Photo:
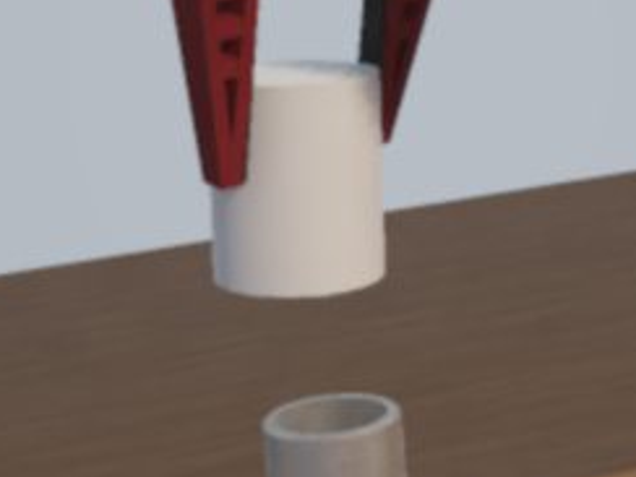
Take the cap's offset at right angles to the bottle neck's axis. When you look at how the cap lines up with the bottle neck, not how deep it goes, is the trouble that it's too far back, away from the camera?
Yes

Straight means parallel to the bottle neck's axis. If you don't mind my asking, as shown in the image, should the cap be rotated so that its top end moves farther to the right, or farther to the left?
Its top end should move 3.5° farther to the left.

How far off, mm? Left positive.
3 mm

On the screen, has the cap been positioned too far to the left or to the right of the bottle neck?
It has been positioned too far to the left.

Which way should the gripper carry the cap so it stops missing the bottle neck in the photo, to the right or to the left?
It should carry it to the right.
